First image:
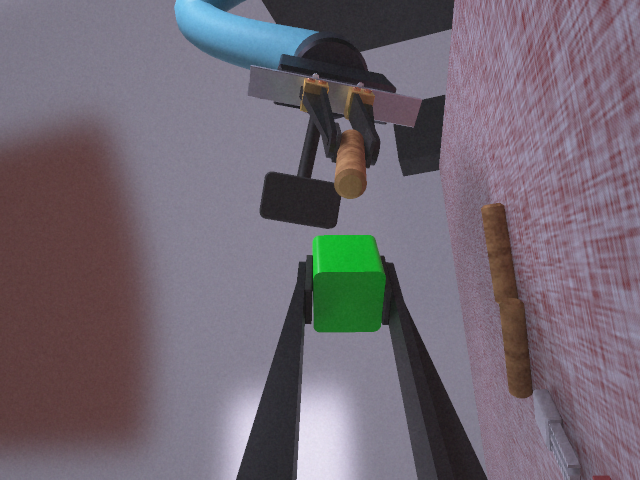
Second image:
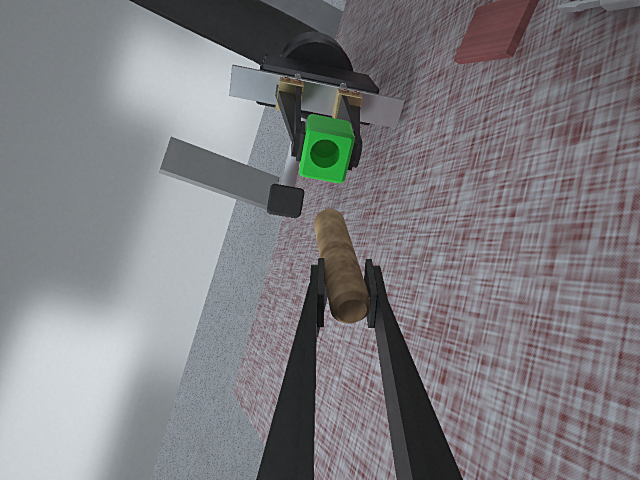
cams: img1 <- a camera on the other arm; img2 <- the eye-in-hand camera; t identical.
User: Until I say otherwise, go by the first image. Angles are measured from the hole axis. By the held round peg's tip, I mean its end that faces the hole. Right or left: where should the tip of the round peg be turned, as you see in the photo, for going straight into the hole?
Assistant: right
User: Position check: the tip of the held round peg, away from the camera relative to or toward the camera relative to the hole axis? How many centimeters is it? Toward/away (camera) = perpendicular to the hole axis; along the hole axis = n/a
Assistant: toward, 2.00 cm
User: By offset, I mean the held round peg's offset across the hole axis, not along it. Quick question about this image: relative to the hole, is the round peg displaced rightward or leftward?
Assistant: It's displaced rightward.
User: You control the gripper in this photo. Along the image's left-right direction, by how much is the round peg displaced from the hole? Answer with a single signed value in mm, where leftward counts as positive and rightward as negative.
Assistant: -9.3 mm
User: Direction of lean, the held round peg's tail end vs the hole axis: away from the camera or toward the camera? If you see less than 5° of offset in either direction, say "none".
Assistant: none
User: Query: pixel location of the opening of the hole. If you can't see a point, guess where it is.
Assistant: (340, 264)
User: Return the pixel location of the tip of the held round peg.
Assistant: (350, 185)
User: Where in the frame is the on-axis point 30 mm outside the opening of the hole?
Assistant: (335, 227)
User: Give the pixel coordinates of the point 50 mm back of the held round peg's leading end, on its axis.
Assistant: (350, 148)
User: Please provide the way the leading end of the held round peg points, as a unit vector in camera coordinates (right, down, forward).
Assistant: [-0.07, 0.50, -0.87]
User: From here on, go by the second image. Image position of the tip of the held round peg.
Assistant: (328, 220)
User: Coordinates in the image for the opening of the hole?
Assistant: (324, 153)
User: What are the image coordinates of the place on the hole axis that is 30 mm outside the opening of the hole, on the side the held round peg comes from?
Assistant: (326, 177)
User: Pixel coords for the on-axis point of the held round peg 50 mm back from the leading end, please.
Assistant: (345, 286)
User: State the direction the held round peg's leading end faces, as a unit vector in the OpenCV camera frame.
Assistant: [-0.10, -0.51, 0.86]
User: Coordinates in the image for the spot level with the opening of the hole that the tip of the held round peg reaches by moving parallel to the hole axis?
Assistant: (327, 195)
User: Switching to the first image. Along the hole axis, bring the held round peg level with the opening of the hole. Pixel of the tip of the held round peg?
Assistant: (357, 216)
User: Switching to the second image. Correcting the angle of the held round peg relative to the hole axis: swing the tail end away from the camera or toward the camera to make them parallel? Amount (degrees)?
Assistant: toward, 1°
